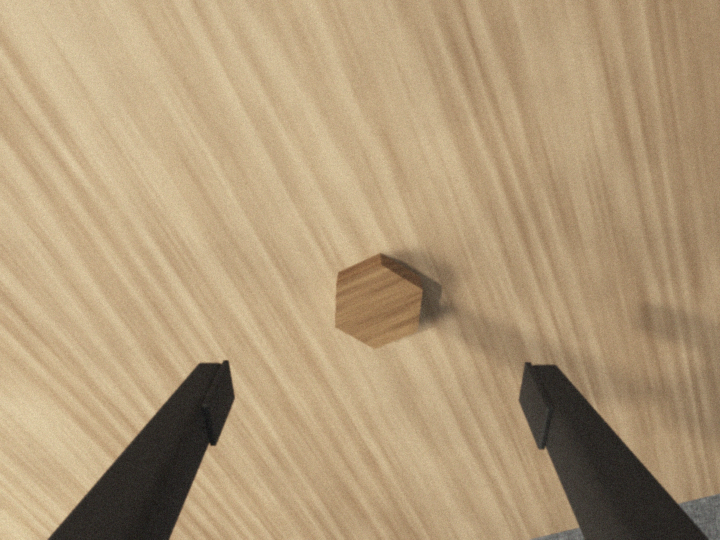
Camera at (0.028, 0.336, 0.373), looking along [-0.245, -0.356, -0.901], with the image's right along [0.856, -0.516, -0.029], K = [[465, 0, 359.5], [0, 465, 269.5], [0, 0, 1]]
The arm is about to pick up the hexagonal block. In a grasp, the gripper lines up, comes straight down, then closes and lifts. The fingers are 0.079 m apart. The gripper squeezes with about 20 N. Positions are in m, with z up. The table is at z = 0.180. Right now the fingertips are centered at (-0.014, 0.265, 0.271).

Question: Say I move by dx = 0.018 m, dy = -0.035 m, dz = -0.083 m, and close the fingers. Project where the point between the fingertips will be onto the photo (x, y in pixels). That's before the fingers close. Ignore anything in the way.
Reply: (449, 299)

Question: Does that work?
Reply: No

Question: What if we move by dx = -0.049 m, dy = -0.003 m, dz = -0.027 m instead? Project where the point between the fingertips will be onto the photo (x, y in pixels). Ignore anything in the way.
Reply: (260, 390)

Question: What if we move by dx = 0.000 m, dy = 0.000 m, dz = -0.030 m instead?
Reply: (375, 322)

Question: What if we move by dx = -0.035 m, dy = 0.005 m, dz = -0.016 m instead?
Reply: (272, 379)
